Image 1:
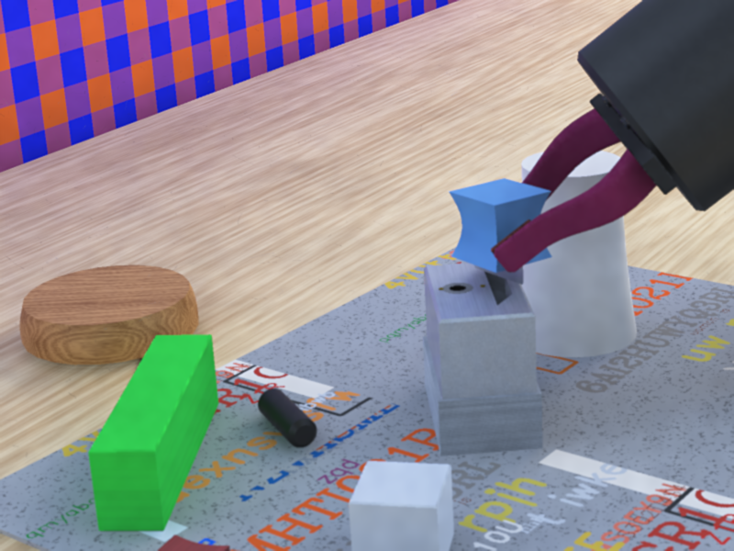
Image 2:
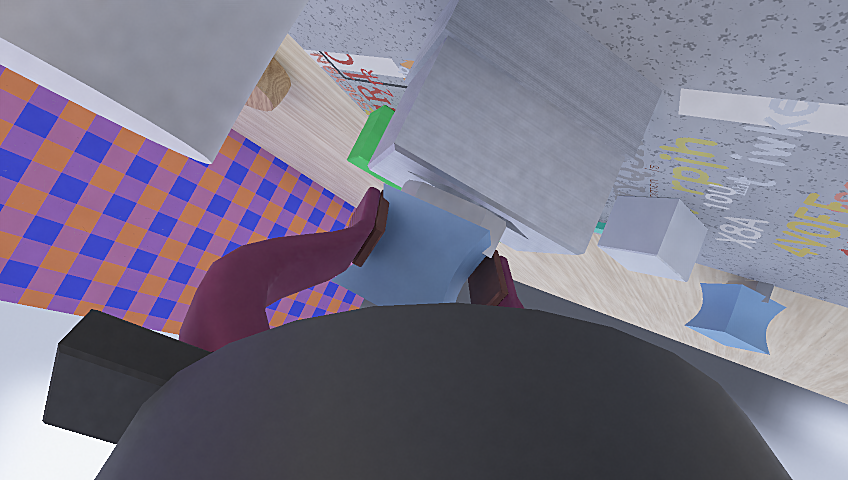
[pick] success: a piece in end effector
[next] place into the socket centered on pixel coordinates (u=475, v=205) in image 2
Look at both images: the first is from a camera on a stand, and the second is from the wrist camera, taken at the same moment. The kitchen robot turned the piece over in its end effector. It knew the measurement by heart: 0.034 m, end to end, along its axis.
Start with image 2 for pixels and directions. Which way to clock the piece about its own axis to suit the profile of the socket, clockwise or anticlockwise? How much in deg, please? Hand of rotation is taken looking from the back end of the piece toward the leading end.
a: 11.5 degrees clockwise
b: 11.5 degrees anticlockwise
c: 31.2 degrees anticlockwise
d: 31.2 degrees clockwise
d
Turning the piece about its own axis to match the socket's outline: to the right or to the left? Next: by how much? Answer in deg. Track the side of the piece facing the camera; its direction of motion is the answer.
31.2 degrees right
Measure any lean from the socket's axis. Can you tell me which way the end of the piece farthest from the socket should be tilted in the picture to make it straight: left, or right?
Right
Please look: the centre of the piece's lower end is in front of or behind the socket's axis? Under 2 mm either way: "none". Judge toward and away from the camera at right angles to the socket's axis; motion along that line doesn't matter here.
In front
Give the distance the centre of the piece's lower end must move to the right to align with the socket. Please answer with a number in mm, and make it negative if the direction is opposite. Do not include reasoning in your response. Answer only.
+6.0
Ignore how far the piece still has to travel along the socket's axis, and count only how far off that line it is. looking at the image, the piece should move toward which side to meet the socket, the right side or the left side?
the right side
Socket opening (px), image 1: (499, 285)
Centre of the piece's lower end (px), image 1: (502, 275)
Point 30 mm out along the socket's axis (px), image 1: (497, 212)
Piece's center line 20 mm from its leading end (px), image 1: (500, 226)
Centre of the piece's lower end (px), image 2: (455, 197)
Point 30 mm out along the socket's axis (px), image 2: (430, 303)
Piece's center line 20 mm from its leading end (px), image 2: (421, 263)
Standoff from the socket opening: 1.4 mm
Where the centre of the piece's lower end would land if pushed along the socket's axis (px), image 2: (457, 193)
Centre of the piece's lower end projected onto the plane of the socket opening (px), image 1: (502, 278)
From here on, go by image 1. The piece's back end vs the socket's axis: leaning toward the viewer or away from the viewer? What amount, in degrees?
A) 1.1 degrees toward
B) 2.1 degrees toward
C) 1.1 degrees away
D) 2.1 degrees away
D
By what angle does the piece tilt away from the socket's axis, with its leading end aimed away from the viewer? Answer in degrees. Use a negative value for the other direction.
-2.1
